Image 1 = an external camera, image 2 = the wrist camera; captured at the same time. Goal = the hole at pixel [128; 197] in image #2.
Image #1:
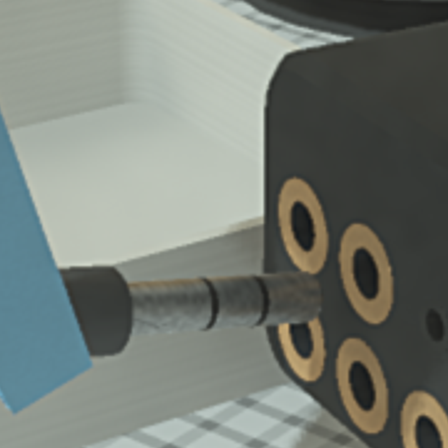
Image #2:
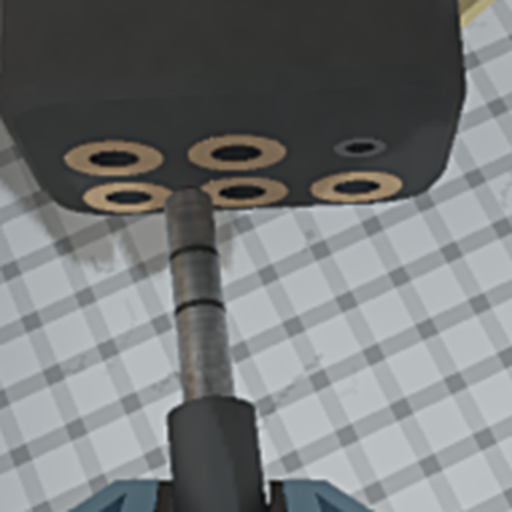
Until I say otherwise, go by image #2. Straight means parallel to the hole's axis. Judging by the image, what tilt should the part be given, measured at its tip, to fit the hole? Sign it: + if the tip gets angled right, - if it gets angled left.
4°
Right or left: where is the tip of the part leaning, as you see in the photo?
left
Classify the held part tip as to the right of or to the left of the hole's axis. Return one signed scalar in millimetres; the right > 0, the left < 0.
+7.8
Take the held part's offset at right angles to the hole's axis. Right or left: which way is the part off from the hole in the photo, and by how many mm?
Right, 7.8 mm
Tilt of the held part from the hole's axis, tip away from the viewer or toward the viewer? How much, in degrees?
12° away
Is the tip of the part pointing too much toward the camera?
No
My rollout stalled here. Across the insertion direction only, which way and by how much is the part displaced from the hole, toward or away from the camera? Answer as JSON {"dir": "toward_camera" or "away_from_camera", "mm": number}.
{"dir": "toward_camera", "mm": 11.3}
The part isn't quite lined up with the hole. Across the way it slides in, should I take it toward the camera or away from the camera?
away
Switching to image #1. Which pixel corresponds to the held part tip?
(312, 296)
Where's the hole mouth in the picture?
(301, 335)
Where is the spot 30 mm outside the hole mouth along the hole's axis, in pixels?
(94, 387)
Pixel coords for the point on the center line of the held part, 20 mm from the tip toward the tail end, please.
(179, 305)
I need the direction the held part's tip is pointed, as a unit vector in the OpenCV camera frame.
[0.81, -0.12, 0.58]
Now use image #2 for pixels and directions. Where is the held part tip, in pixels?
(187, 195)
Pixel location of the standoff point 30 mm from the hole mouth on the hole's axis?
(129, 417)
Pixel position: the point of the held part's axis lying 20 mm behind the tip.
(202, 336)
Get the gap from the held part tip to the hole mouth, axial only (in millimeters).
3.6
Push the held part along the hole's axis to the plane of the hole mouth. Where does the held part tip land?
(187, 169)
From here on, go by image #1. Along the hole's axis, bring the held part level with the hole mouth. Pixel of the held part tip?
(337, 290)
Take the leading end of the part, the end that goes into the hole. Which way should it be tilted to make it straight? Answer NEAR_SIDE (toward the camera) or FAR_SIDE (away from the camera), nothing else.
NEAR_SIDE
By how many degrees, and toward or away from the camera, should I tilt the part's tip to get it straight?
11 degrees, toward the camera.
